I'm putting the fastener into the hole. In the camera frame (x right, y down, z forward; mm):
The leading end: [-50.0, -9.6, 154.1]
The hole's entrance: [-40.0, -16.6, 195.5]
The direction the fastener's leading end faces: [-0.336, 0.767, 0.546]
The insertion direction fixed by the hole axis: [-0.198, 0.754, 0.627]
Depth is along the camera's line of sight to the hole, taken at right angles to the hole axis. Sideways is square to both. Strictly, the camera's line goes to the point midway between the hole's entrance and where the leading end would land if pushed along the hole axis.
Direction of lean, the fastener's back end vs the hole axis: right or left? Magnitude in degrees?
9 degrees right

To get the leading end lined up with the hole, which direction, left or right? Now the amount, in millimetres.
20 mm right

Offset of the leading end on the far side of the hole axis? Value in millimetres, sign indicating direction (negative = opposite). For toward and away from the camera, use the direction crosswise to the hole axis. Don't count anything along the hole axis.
-33

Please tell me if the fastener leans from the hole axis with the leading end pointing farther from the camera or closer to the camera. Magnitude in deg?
3 degrees closer
